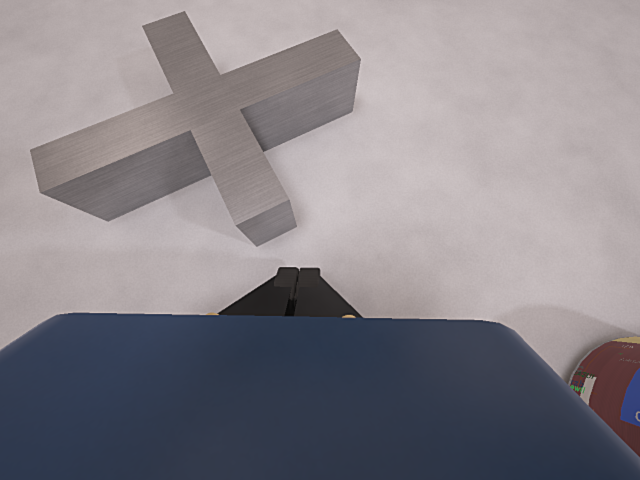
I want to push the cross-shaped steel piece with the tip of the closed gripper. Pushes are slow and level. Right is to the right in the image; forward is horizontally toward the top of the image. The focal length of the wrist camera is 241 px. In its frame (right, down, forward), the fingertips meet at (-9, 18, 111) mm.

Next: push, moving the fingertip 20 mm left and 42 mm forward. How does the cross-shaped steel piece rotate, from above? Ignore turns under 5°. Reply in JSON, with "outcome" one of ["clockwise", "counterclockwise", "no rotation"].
{"outcome": "no rotation"}
